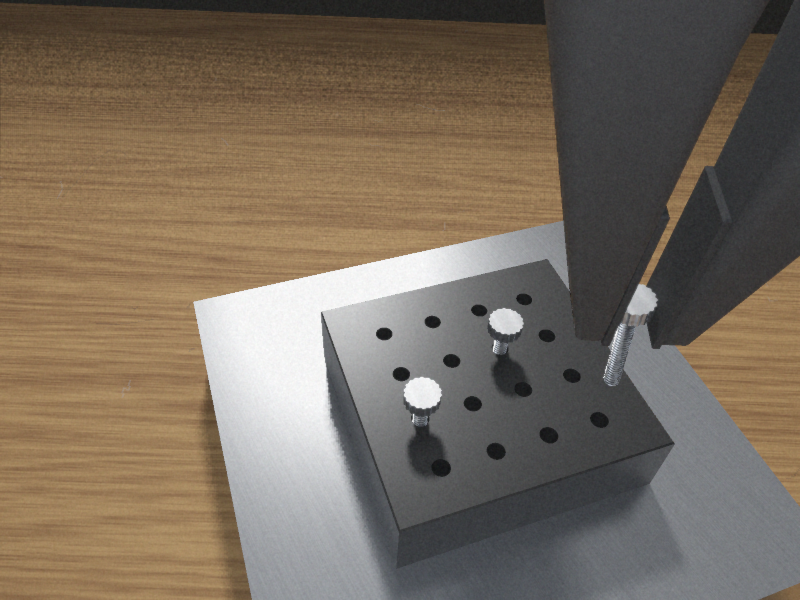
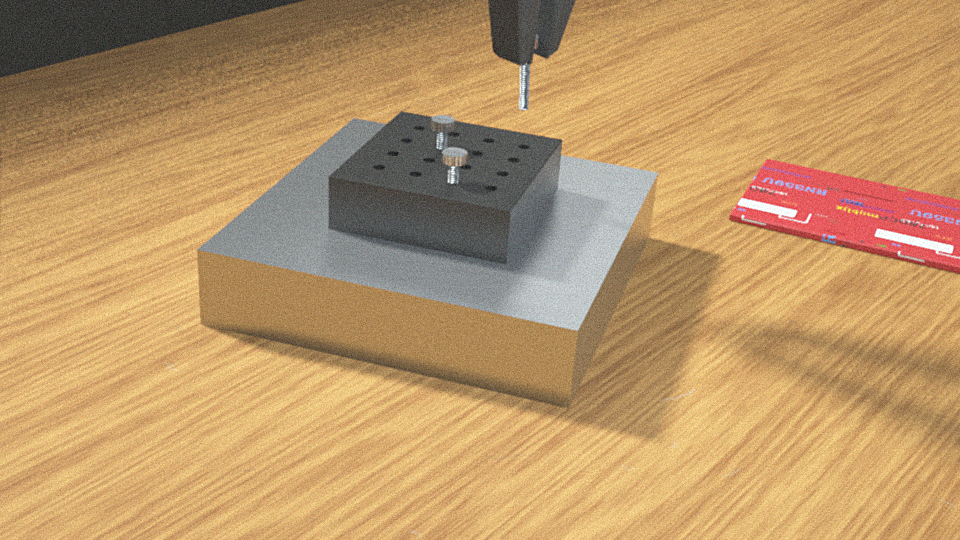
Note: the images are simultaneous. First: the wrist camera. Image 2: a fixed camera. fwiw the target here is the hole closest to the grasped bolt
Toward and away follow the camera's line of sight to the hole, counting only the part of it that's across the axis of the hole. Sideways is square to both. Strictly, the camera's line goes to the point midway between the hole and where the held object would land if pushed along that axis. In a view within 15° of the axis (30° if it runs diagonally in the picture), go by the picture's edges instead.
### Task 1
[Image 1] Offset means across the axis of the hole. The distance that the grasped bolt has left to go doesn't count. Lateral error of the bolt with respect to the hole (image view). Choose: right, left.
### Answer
Left

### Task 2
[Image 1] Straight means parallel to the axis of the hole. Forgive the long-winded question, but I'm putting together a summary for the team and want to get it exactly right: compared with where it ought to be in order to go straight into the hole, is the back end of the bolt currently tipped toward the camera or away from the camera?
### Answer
Toward

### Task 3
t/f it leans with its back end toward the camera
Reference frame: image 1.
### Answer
true

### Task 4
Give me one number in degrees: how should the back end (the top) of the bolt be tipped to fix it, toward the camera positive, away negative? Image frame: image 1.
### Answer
-4°

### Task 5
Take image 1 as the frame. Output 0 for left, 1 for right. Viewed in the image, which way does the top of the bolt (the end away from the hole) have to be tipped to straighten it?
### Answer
1

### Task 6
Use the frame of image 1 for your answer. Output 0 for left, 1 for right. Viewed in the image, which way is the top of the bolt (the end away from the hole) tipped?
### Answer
0

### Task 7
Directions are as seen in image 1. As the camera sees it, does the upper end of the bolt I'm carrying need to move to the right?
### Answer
Yes
